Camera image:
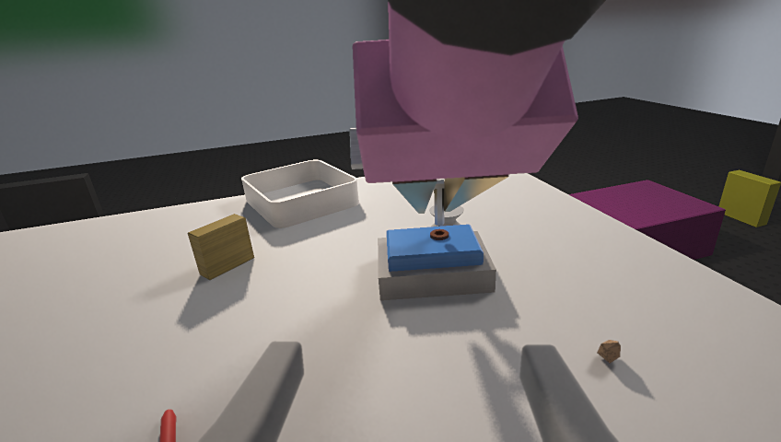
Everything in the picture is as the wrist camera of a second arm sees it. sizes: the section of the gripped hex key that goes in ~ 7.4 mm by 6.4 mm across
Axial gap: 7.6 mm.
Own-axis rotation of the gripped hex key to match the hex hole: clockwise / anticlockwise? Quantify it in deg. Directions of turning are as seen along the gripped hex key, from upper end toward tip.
Unclear from this view: somewhere between 36 degrees clockwise and 13 degrees anticlockwise. I'd look again from closer, or from another side.
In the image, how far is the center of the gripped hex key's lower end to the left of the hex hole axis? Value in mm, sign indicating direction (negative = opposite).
-0.2
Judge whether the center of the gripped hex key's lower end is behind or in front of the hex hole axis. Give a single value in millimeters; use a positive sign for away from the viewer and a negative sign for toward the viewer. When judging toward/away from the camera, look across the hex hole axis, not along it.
-0.1
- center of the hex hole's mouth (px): (439, 232)
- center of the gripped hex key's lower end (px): (439, 224)
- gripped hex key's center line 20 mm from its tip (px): (439, 200)
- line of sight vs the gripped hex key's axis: 64 degrees
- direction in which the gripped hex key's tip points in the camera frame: [0.06, 0.90, 0.43]
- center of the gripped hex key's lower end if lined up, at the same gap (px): (439, 224)
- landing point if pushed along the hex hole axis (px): (439, 233)
